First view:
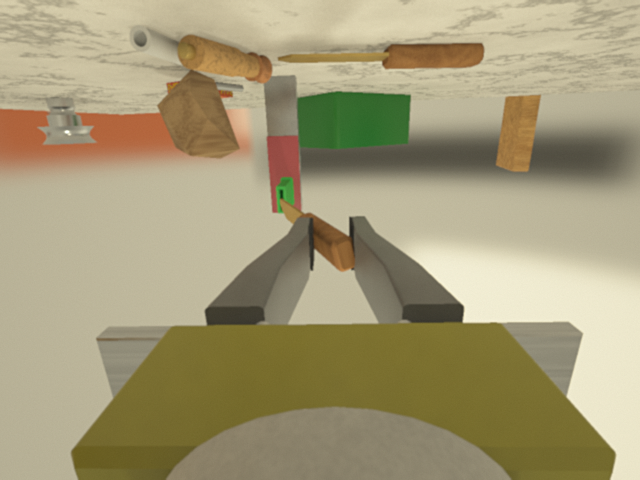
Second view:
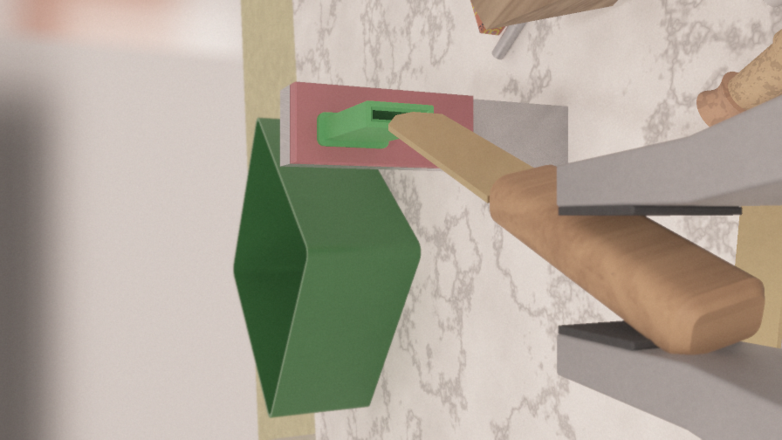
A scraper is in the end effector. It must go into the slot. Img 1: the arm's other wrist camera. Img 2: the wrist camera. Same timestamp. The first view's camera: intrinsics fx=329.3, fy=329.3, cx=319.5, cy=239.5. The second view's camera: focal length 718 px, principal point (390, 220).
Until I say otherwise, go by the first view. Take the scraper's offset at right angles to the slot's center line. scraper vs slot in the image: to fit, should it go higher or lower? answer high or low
high
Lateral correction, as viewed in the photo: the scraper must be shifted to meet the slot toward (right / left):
Left
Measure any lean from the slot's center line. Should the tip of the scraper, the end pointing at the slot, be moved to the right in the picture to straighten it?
Yes
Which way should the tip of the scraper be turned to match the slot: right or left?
Right
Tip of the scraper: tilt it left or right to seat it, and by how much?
Right by 22°
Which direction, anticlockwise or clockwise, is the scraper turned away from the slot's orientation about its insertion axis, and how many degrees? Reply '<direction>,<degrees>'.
anticlockwise,14
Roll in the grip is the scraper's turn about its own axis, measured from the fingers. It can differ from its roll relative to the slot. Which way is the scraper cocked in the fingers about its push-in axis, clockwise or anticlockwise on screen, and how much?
anticlockwise, 14°
